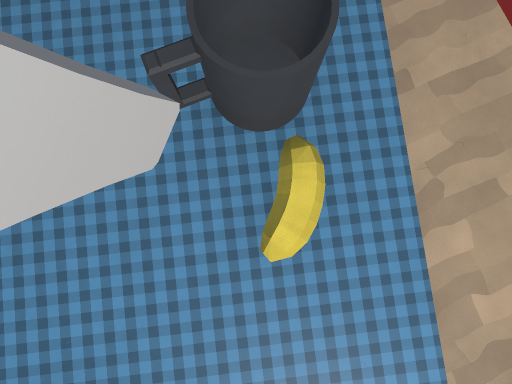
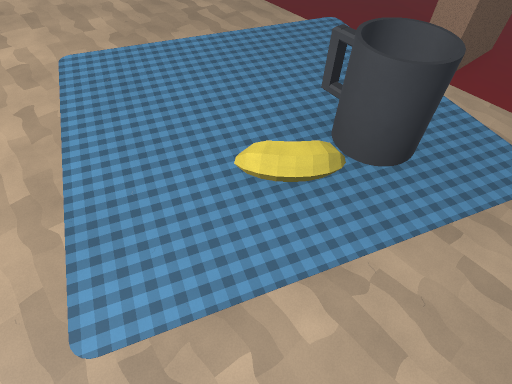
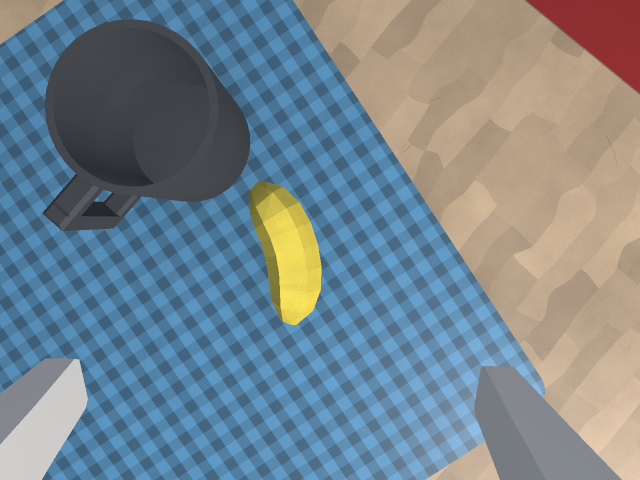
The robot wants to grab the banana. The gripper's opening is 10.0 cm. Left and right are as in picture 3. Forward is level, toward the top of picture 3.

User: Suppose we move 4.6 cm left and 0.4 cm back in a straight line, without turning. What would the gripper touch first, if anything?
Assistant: Nothing
